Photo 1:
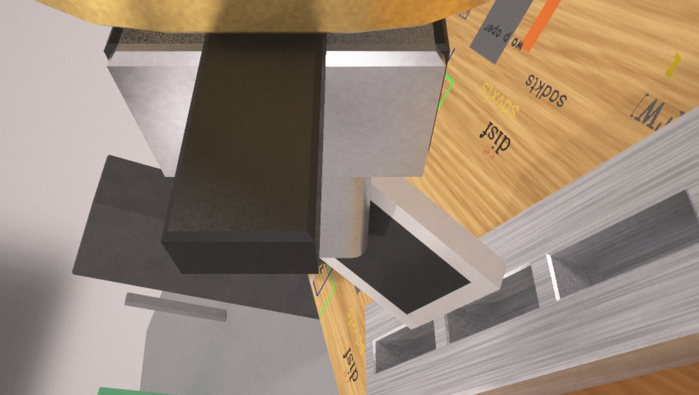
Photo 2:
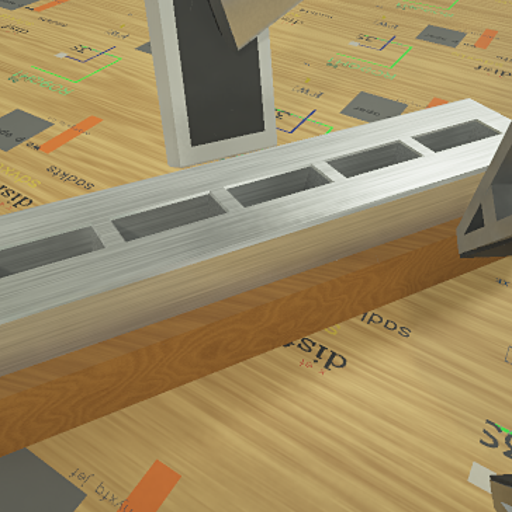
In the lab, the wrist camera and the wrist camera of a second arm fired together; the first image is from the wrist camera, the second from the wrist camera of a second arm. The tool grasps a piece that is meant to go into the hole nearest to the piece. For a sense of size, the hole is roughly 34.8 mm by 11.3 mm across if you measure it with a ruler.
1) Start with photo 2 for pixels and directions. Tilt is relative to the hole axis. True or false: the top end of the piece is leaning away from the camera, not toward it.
True
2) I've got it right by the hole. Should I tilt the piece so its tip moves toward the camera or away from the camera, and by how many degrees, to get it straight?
Tip away from the camera, 23°
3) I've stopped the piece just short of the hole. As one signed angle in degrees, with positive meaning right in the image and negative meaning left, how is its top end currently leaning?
-14°
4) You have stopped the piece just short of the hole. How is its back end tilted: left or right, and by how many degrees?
Left, 14°
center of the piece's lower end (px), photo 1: (457, 299)
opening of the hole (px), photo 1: (485, 306)
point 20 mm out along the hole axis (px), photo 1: (427, 293)
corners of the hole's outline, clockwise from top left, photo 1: (444, 306), (529, 264), (537, 306), (448, 342)
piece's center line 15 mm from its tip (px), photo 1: (409, 261)
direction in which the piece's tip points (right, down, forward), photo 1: [0.77, 0.62, 0.14]
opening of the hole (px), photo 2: (169, 215)
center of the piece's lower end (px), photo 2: (223, 156)
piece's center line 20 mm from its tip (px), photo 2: (215, 82)
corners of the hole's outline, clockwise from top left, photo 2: (110, 218), (209, 192), (227, 211), (126, 240)
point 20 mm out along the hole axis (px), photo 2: (174, 158)
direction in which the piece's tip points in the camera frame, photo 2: [0.16, 0.93, 0.34]
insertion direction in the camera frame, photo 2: [-0.02, 0.71, 0.70]
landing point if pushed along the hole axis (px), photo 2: (214, 216)
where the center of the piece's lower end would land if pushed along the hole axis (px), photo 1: (522, 314)
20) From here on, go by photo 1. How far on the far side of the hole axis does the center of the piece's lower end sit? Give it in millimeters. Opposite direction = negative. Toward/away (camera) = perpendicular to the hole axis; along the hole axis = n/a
-13.8
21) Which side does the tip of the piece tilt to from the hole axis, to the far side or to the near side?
near side
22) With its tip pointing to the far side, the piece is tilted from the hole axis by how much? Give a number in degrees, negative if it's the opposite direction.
-12
